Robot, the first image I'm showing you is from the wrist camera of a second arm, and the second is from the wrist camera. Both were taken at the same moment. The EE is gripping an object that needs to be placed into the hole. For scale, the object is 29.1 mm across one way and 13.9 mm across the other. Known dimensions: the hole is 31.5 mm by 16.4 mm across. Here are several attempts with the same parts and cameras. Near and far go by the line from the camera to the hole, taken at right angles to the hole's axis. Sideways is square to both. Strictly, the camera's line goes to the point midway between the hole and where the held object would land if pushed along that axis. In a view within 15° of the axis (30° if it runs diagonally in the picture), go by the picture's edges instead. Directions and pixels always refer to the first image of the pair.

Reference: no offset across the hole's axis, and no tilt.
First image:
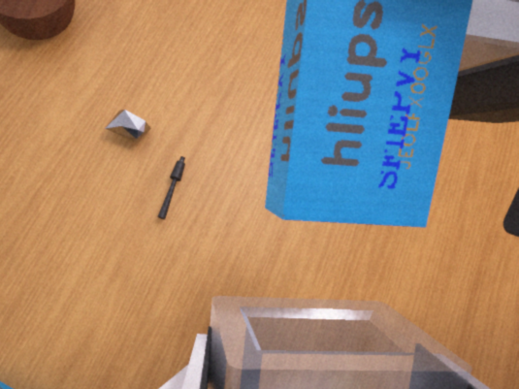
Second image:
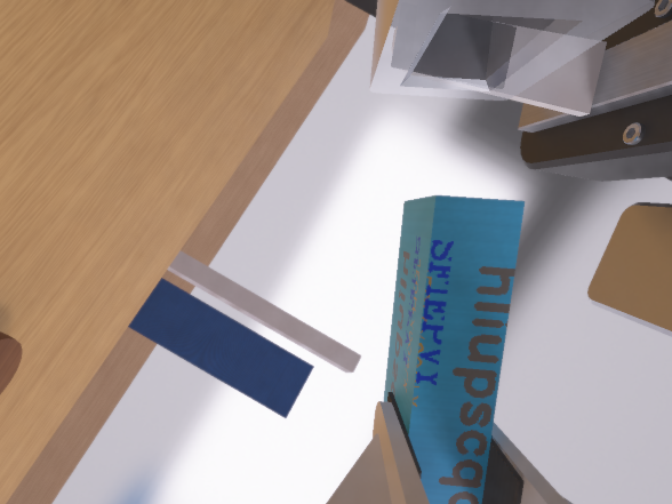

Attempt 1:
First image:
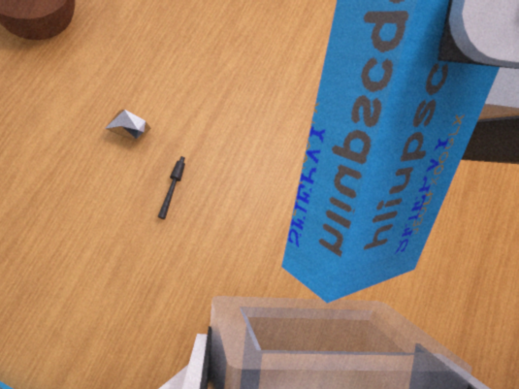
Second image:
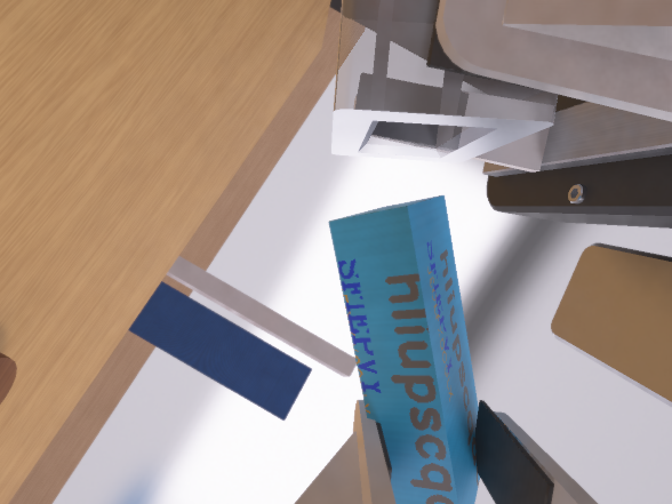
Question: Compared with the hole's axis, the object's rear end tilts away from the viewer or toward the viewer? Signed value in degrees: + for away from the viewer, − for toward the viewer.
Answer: -15
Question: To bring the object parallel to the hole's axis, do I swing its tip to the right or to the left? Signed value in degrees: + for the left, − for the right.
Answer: -6
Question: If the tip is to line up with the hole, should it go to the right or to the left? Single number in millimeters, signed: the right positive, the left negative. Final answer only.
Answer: -3.6
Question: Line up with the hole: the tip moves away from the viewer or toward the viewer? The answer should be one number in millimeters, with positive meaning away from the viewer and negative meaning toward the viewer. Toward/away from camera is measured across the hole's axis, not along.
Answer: -6.0
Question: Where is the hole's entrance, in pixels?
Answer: [323, 327]

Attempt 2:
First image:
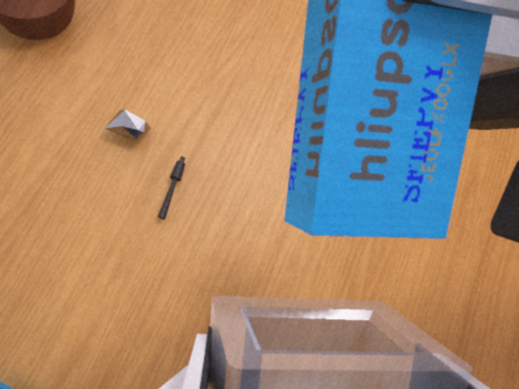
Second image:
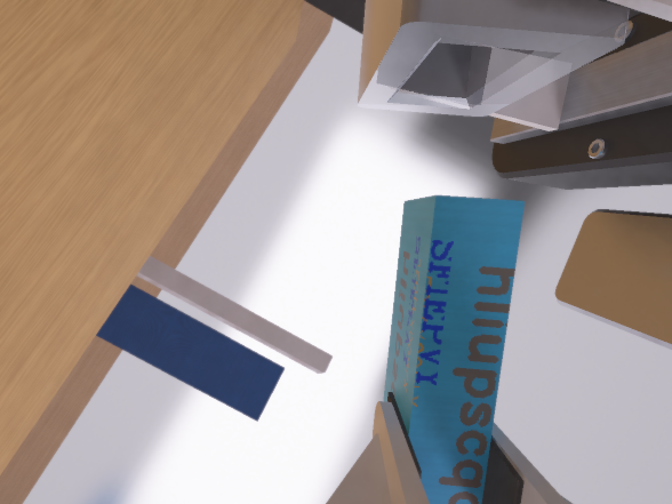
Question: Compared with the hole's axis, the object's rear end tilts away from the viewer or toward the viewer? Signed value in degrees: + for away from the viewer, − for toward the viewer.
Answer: 0
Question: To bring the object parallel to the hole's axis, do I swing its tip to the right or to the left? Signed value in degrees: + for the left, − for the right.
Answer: 1
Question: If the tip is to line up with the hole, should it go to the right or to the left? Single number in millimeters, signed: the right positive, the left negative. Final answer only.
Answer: -4.5
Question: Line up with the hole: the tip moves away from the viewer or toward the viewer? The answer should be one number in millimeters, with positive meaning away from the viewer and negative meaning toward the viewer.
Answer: -2.0
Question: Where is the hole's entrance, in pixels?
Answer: [323, 327]

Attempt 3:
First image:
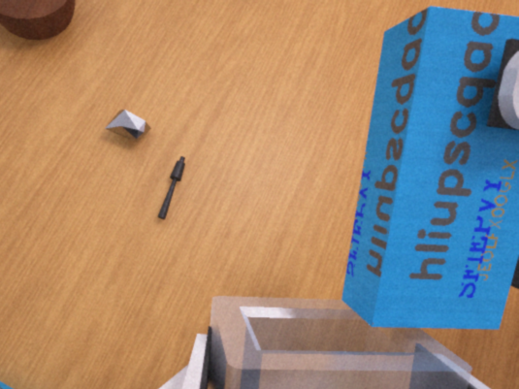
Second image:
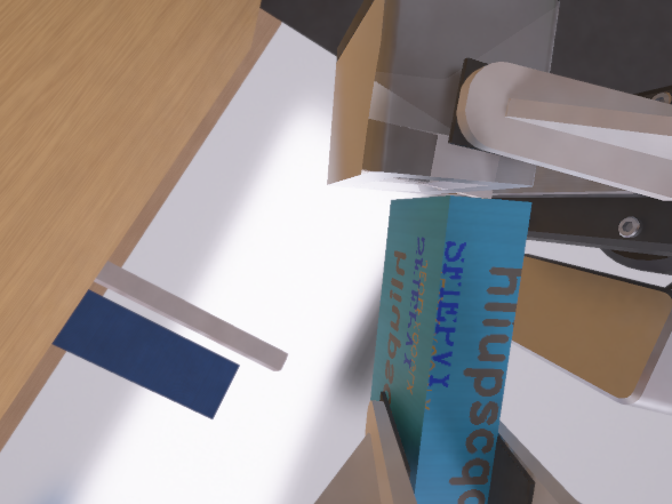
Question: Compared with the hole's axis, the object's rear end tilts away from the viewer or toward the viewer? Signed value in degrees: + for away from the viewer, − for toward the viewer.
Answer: 0
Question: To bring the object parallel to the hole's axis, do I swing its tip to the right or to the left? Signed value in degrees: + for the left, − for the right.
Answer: 0
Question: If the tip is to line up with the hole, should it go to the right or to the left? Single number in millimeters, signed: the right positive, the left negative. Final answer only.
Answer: -18.2
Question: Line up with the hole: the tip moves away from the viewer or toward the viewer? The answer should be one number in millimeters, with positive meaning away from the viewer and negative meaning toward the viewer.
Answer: -11.5
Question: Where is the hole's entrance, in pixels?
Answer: [323, 327]

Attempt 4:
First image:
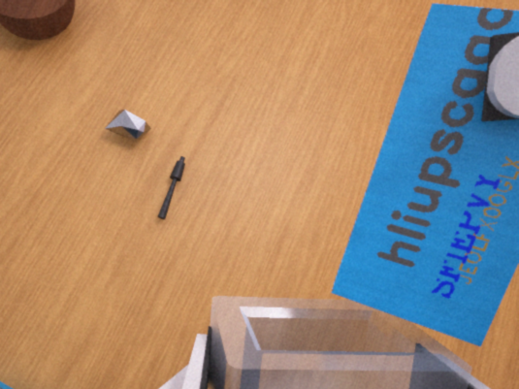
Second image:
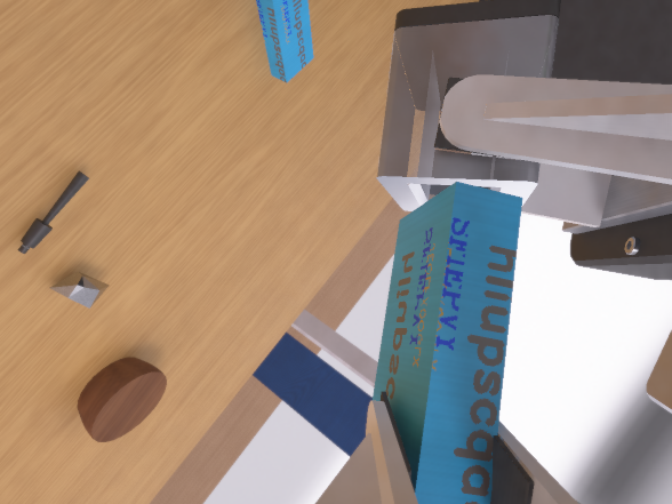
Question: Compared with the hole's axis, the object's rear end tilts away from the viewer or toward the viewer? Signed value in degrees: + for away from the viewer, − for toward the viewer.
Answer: 5
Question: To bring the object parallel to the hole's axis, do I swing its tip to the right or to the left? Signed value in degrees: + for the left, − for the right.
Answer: -9
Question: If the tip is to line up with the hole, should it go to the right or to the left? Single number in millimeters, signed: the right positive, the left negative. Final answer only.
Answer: -14.5
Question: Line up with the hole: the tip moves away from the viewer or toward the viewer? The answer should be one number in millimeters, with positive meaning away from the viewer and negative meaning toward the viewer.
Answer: -8.0
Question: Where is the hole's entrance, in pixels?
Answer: [323, 327]
